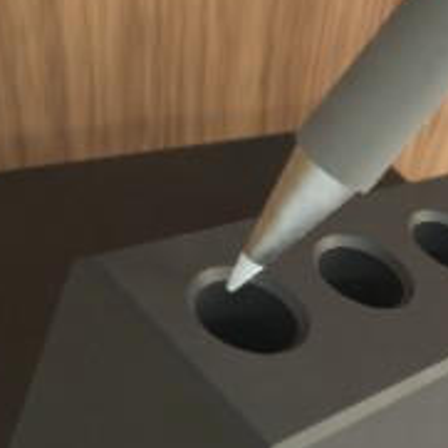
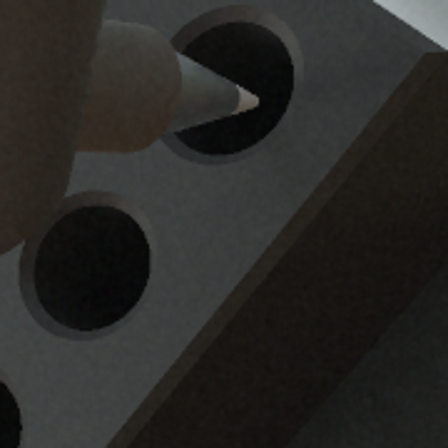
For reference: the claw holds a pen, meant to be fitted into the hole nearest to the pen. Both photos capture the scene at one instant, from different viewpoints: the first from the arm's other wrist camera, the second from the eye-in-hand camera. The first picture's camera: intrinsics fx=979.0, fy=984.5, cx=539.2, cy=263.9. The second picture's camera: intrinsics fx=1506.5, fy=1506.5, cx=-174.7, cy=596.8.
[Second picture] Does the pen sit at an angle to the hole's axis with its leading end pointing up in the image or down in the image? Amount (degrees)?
9° up
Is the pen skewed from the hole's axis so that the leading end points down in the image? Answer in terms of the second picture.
no
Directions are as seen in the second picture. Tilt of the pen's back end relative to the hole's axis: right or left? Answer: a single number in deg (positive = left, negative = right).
14
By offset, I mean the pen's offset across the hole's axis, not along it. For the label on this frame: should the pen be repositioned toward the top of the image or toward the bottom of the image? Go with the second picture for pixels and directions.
Top
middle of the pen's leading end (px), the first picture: (229, 287)
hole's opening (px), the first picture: (250, 308)
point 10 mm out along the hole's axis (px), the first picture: (284, 236)
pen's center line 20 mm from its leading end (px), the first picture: (346, 145)
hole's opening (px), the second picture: (223, 85)
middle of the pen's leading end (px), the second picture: (253, 101)
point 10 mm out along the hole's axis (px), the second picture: (184, 51)
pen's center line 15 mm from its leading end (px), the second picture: (150, 91)
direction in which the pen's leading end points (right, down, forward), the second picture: [0.71, -0.17, 0.68]
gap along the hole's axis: 0 mm
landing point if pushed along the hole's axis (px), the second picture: (254, 102)
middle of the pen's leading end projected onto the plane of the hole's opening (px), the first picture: (228, 289)
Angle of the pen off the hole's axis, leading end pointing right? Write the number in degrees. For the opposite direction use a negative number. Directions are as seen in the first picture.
-13
